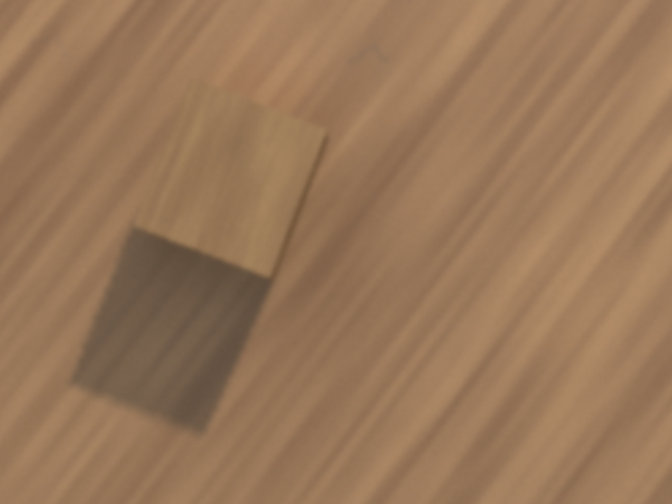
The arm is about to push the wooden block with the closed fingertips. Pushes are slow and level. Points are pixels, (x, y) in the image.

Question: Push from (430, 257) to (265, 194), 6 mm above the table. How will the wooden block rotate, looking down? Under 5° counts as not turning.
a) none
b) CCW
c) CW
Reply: a
